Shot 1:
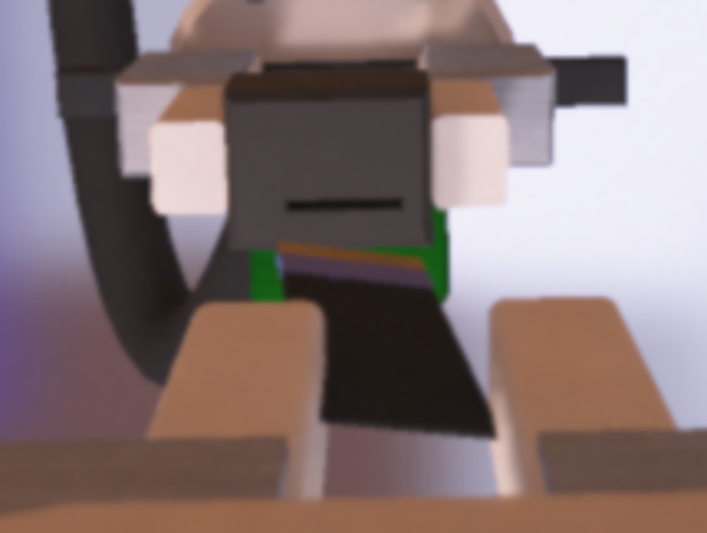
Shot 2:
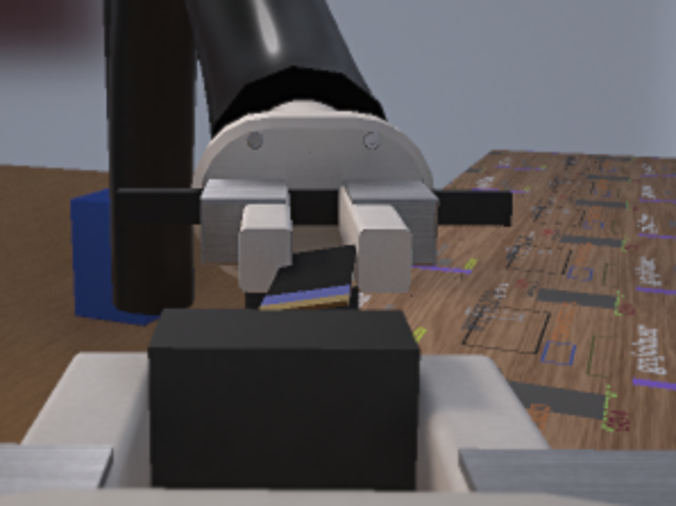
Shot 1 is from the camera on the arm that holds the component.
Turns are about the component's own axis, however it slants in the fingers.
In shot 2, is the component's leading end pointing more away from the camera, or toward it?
toward
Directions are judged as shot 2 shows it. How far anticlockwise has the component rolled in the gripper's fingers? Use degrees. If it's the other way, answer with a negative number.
11
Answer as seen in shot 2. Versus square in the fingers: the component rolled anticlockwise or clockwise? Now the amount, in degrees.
11 degrees anticlockwise
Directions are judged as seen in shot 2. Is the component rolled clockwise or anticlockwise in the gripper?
anticlockwise
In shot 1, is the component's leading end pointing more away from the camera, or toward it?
away
